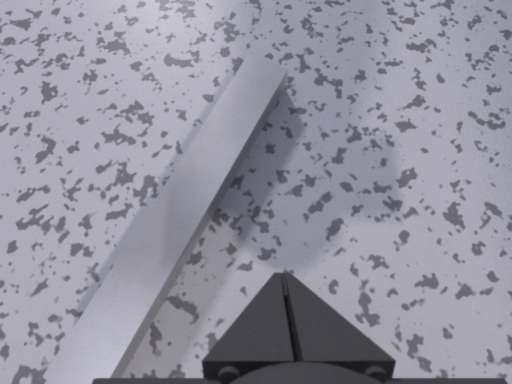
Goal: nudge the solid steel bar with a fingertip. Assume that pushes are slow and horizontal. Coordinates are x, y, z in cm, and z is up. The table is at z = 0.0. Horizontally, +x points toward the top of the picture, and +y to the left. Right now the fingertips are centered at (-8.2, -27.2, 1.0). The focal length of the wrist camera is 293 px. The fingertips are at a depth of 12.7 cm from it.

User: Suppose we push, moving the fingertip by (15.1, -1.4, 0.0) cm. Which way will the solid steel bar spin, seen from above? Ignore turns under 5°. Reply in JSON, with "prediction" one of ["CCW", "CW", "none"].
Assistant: {"prediction": "none"}
